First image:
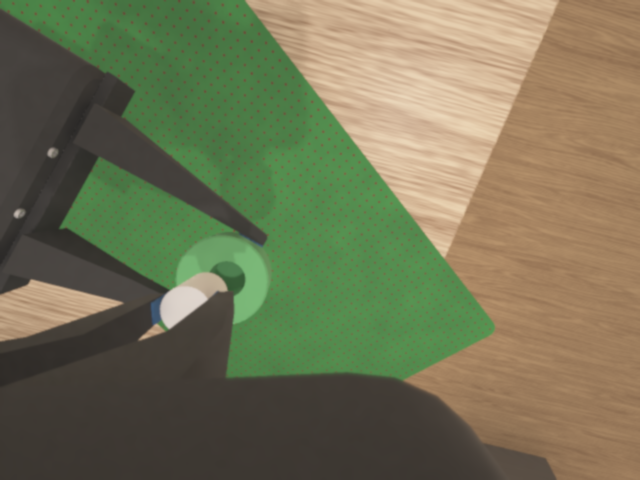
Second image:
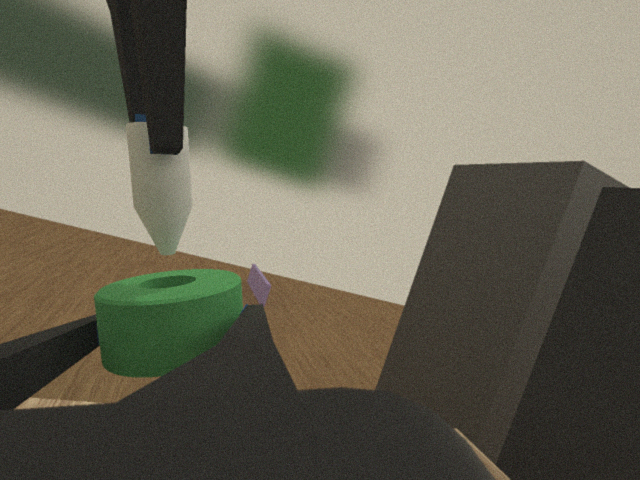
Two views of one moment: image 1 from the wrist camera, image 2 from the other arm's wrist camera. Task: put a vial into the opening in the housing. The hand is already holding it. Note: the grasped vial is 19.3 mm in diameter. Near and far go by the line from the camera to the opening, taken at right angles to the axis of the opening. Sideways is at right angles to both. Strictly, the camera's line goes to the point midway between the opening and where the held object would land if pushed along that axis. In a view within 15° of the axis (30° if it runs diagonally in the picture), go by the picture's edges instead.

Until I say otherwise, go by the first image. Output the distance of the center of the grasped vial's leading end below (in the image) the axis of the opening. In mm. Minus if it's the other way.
0
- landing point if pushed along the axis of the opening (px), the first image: (220, 279)
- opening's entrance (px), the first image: (226, 279)
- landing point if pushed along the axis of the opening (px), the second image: (170, 283)
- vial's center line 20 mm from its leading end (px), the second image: (163, 198)
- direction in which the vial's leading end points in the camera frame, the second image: [0.01, 0.99, 0.16]

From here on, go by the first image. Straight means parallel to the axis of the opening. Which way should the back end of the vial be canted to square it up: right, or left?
It should be canted right.

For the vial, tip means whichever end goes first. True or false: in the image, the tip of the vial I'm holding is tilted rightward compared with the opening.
True
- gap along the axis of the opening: 11 mm
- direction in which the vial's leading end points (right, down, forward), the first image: [-0.03, -0.11, 0.99]

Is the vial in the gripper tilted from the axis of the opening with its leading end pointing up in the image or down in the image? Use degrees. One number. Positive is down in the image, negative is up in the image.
0
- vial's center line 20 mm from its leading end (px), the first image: (204, 294)
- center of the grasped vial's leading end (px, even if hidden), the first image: (216, 284)

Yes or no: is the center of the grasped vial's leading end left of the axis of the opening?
yes

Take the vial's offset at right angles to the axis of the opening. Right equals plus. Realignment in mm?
3 mm
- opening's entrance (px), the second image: (168, 281)
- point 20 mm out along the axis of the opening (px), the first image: (218, 288)
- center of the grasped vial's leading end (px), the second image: (167, 253)

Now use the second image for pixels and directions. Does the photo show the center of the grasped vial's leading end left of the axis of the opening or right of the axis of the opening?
right

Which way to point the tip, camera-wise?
Toward the camera.
